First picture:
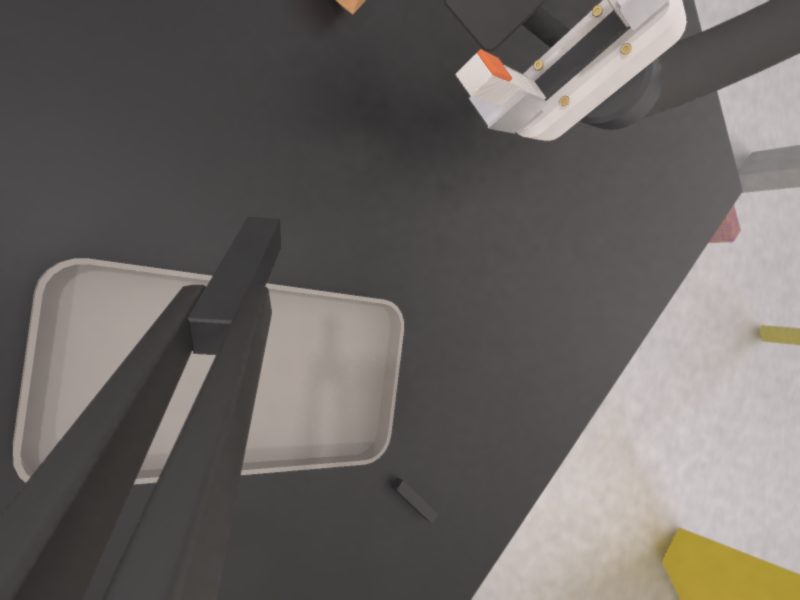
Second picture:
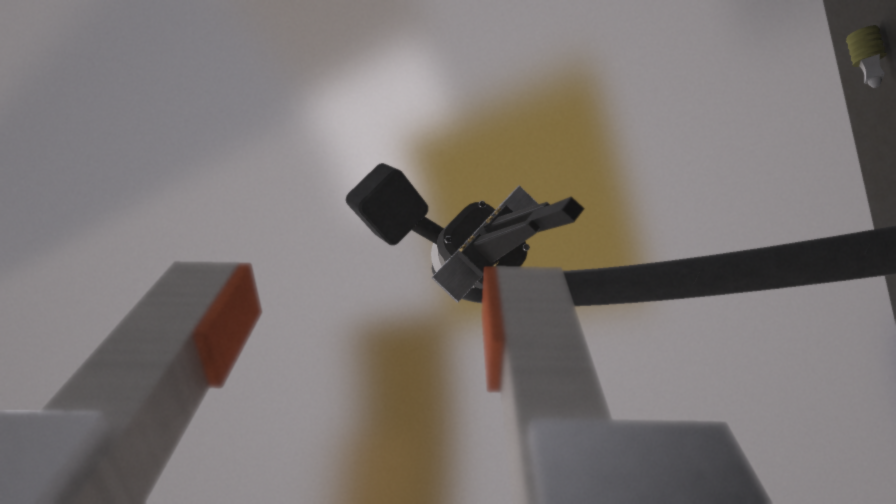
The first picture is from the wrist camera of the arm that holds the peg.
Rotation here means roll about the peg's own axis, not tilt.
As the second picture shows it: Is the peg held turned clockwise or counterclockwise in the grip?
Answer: Counterclockwise

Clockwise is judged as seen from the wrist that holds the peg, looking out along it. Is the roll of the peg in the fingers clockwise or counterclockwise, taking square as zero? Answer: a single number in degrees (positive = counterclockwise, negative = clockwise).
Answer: -4

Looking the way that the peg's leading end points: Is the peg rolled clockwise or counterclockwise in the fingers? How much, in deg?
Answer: 4° clockwise
